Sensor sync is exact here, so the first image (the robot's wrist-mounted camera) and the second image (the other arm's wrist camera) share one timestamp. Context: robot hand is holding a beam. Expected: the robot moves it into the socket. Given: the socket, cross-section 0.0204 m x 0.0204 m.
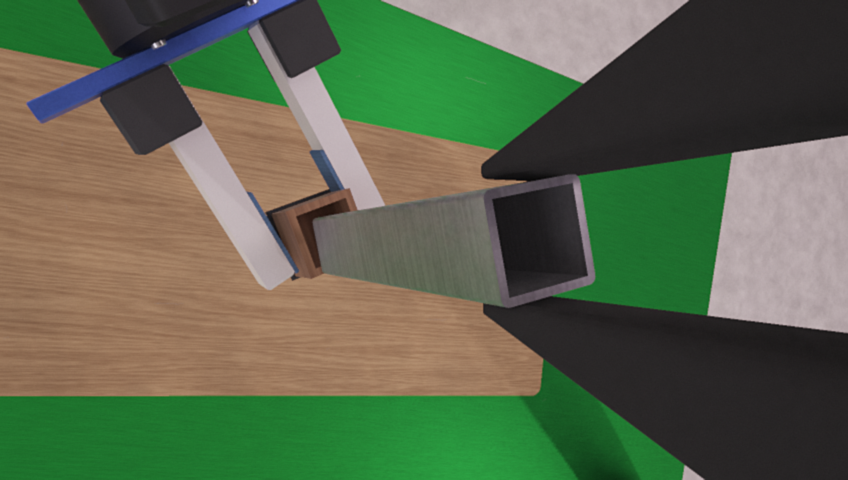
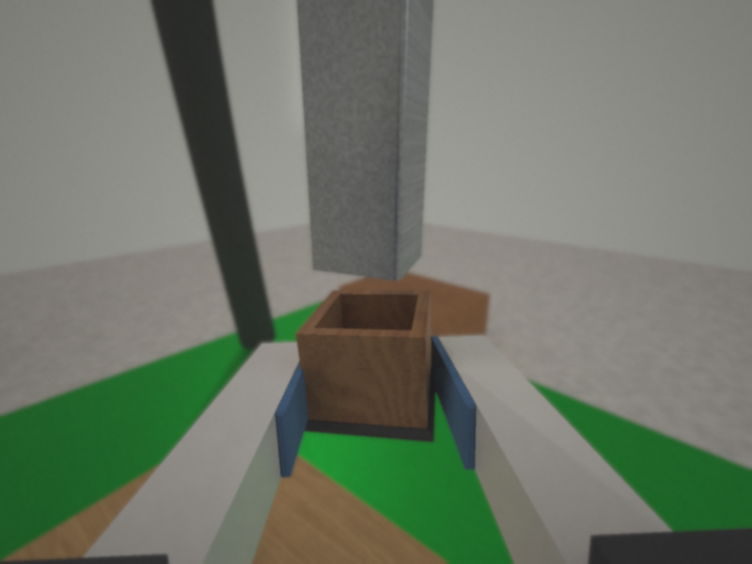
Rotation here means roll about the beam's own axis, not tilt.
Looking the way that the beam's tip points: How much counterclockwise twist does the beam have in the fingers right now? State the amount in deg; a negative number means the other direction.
11

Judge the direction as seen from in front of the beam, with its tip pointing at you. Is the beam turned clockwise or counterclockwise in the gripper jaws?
Clockwise

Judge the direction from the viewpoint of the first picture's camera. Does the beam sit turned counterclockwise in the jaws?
Yes
